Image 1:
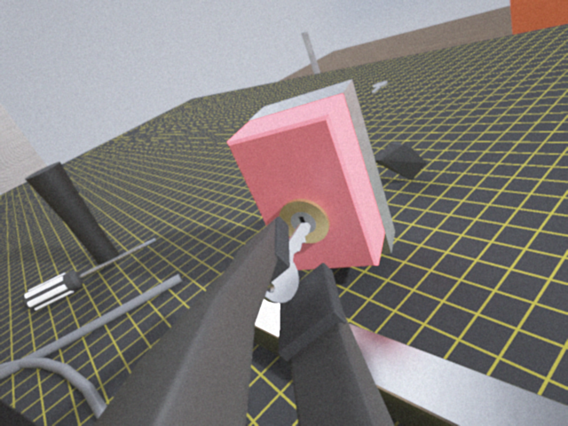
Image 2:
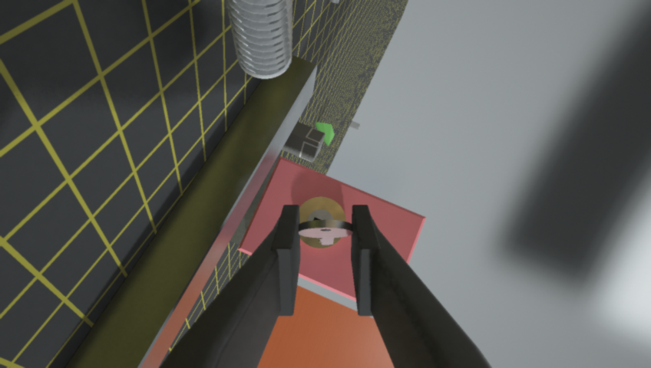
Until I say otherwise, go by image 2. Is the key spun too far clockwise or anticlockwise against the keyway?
anticlockwise
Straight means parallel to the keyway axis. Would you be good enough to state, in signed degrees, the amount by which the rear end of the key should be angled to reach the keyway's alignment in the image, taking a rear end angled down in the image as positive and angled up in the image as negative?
+10.0°
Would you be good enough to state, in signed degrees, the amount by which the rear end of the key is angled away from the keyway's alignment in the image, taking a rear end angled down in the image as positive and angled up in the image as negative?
-10.0°
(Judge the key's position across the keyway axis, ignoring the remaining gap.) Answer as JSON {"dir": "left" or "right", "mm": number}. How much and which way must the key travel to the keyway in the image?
{"dir": "left", "mm": 2.3}
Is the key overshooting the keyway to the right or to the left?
right
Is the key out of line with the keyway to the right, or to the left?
right
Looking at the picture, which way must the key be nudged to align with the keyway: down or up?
Up
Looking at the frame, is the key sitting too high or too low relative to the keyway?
Too low
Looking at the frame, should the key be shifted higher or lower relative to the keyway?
Higher
